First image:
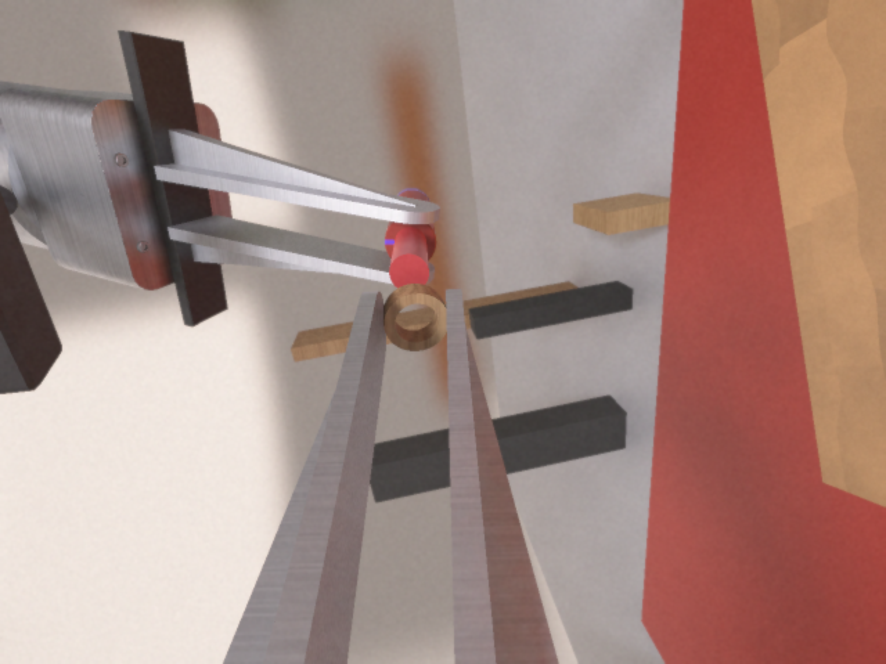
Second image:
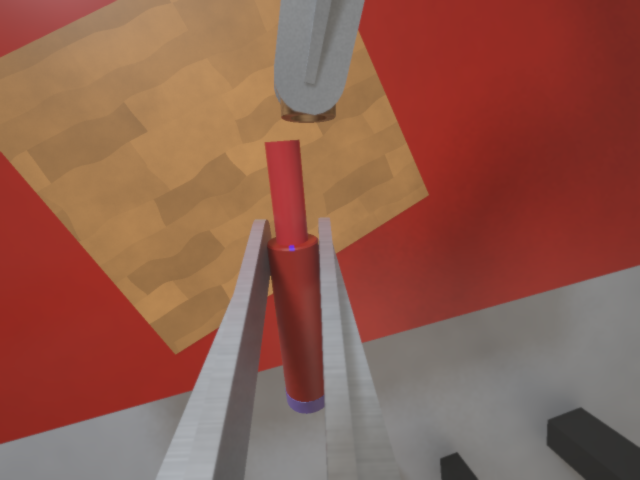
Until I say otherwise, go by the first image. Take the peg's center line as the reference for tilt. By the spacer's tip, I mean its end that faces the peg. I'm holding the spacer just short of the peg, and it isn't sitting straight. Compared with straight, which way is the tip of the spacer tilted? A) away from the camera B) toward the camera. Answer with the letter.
B
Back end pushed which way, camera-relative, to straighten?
Toward the camera.
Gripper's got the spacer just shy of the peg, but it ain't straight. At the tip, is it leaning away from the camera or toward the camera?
Toward
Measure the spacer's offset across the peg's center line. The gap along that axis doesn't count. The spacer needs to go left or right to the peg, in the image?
Left
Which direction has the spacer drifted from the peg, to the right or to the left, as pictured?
It has drifted to the right.
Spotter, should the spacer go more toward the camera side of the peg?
Yes
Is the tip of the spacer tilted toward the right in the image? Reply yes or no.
no
